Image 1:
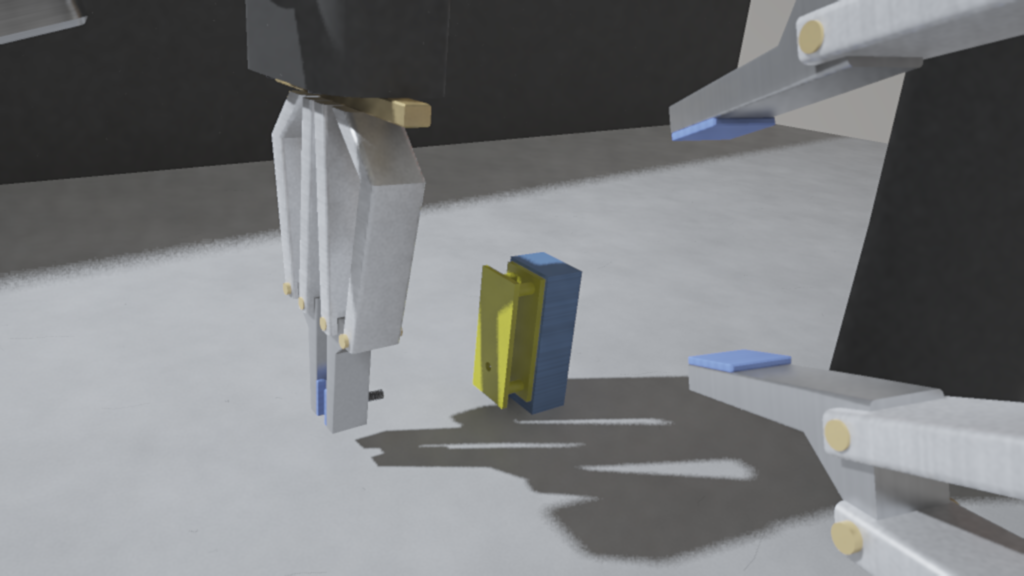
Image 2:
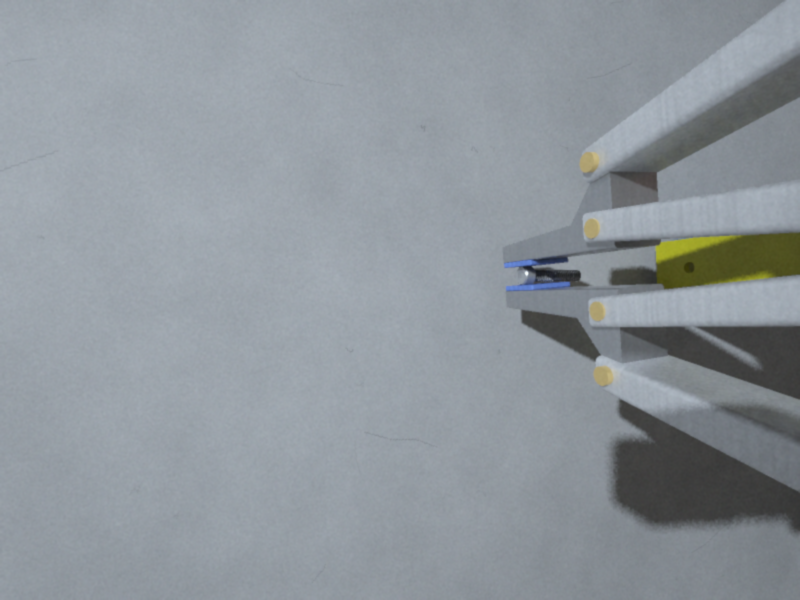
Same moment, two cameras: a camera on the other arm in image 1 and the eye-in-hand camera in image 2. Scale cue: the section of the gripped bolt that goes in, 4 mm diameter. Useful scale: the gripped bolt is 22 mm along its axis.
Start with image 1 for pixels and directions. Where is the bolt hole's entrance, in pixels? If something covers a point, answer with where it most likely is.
[488, 366]

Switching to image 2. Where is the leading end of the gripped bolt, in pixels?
[577, 275]

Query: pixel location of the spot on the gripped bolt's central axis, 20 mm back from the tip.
[525, 275]

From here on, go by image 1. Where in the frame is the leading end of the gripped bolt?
[382, 393]

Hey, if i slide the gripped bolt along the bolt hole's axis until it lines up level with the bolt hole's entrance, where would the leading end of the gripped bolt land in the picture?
[489, 367]

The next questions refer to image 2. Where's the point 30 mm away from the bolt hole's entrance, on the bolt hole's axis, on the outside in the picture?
[624, 270]

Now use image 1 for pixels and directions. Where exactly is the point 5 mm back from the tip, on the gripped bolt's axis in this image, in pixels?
[370, 396]

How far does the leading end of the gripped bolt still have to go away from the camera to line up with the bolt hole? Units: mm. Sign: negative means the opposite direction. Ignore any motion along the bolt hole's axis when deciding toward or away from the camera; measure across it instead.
1

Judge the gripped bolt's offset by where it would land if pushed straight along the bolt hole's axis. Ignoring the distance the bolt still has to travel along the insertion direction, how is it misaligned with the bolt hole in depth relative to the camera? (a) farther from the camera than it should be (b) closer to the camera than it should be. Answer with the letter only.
b

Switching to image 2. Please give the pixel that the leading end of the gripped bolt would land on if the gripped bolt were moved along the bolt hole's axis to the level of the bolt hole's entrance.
[689, 270]

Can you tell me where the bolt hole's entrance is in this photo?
[689, 267]

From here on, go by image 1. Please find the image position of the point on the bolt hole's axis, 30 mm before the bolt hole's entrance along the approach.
[425, 381]
